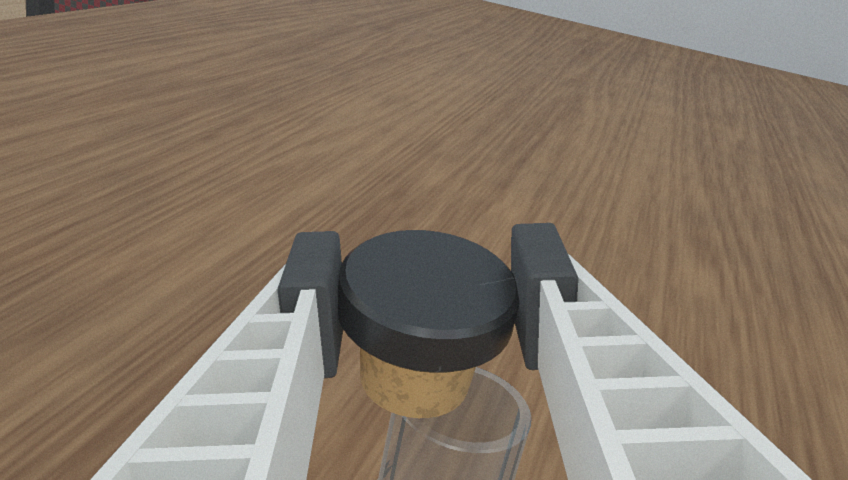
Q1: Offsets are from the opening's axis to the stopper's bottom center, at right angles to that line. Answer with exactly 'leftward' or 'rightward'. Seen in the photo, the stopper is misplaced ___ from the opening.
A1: leftward

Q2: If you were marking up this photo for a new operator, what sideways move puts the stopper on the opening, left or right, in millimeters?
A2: Right, 10 mm

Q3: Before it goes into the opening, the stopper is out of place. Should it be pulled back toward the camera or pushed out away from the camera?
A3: Pushed out

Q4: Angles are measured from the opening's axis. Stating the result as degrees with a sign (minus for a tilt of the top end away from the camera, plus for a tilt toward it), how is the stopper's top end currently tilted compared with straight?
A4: +7°

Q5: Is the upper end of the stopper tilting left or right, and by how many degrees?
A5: Left, 2 degrees

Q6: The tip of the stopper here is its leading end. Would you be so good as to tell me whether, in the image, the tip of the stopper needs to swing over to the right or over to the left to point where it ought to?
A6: It needs to swing 2° over to the left.
